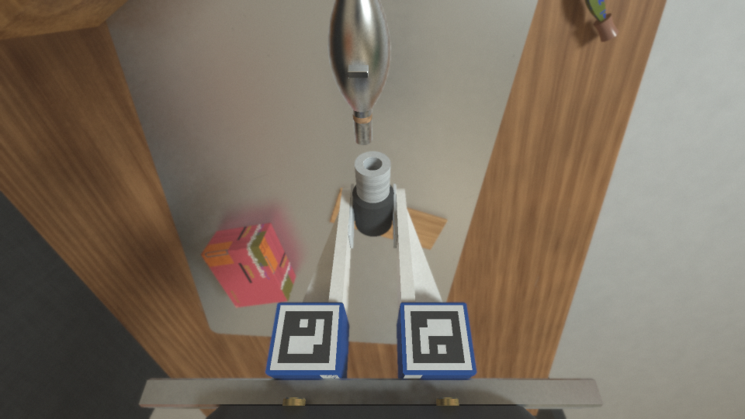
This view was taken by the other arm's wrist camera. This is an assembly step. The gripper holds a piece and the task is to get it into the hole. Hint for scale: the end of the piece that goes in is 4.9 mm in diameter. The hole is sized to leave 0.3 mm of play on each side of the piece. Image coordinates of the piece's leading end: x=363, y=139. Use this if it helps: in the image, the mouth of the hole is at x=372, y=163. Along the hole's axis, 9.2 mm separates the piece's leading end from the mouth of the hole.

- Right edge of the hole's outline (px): x=382, y=163
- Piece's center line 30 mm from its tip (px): x=358, y=21
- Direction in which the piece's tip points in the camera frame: [0.00, 0.61, 0.79]
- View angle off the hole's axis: 45.9°
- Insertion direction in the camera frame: [0.00, 0.61, 0.79]
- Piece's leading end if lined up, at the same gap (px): x=372, y=138
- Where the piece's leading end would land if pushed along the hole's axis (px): x=364, y=164
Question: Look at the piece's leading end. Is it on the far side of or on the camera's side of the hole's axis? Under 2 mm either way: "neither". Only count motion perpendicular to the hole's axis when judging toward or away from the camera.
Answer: neither
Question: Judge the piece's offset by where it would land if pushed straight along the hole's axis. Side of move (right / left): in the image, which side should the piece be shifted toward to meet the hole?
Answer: Right
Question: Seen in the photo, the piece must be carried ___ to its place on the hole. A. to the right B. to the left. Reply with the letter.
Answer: A
